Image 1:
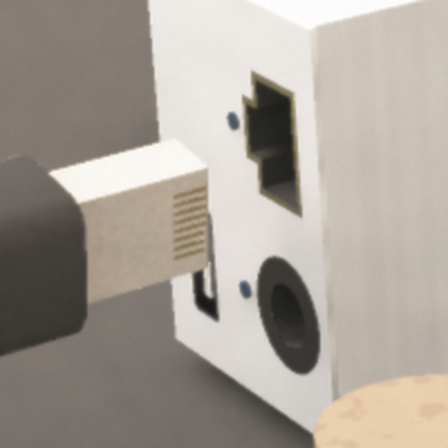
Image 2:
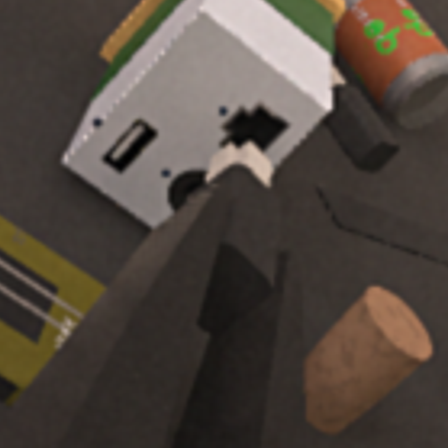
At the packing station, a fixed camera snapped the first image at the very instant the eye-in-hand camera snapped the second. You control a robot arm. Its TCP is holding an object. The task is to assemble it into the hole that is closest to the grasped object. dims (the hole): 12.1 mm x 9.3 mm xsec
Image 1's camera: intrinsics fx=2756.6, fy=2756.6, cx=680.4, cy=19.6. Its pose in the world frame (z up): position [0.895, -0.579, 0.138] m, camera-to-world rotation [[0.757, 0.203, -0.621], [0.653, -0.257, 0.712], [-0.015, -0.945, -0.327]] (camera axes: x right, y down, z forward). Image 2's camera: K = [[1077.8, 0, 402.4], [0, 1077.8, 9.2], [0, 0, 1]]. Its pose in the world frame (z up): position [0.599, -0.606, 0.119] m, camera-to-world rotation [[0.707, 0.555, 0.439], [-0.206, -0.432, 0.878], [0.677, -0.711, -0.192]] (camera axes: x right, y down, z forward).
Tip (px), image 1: (193, 202)
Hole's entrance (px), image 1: (276, 143)
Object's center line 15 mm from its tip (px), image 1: (55, 241)
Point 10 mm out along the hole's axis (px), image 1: (189, 167)
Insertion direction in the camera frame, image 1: [0.79, -0.21, 0.58]
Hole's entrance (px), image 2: (254, 134)
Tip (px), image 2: (239, 168)
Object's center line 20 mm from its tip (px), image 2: (231, 216)
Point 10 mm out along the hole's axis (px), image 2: (251, 155)
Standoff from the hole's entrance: 9.9 mm
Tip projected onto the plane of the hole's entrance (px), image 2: (243, 147)
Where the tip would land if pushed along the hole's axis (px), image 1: (279, 178)

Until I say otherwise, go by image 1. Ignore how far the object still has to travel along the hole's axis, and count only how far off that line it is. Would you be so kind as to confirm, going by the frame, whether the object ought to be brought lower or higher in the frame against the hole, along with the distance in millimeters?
Higher, 3.5 mm

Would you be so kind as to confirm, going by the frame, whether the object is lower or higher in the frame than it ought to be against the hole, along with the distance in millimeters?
Lower, 3.5 mm

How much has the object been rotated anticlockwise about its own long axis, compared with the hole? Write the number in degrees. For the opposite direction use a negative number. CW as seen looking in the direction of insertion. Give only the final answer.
-9

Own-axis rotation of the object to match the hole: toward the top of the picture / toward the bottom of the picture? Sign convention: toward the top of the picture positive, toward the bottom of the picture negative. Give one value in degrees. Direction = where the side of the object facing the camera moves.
9
